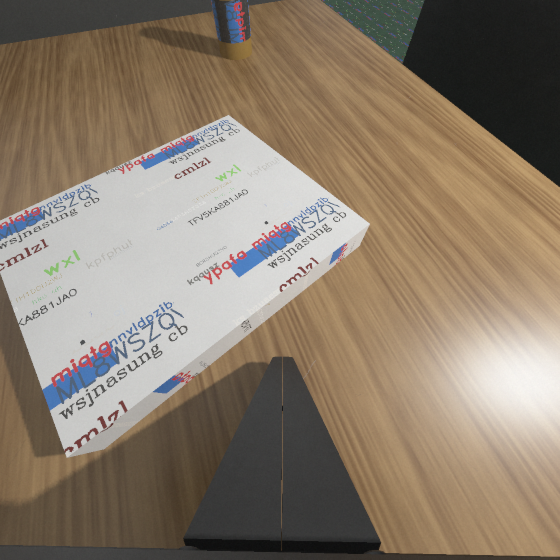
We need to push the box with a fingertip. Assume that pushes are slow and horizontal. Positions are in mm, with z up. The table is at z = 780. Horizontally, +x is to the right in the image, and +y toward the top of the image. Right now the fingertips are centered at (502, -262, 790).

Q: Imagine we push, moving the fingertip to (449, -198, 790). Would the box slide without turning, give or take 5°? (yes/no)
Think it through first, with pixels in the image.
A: The push goes from (282, 360) to (198, 253).
In the image, it goes mostly up.
The center of mass is at (182, 237).
The push's line passes through the center of mass.
Pushing up, through the center of mass, slides it with almost no turn.
Answer: yes

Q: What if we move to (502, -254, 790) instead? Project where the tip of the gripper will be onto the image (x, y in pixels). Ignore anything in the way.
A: (282, 344)

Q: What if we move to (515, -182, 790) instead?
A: (301, 232)

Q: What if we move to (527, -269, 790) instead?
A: (334, 375)
